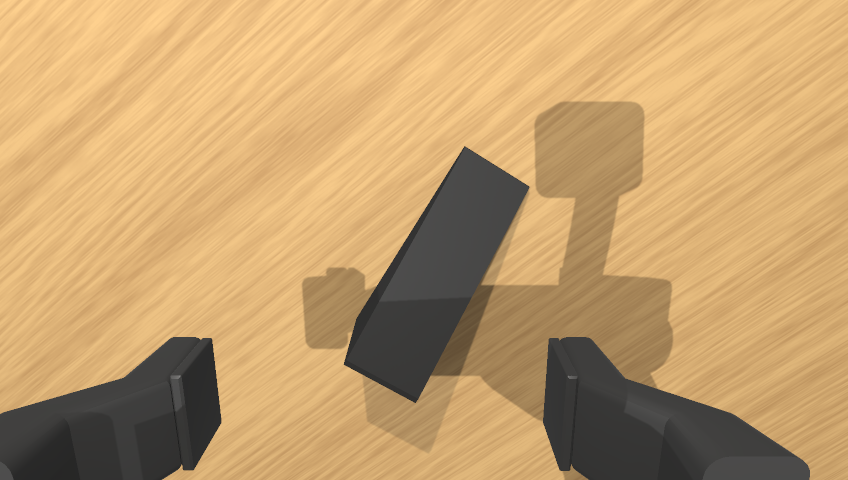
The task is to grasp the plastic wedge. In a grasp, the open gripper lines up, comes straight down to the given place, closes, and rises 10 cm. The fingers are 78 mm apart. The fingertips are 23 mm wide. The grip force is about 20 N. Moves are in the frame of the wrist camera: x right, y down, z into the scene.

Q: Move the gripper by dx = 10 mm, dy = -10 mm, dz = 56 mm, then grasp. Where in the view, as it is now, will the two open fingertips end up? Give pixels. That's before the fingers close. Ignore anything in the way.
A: (307, 310) and (538, 310)

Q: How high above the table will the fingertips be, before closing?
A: 38 mm

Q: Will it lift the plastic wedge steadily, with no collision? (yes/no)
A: no
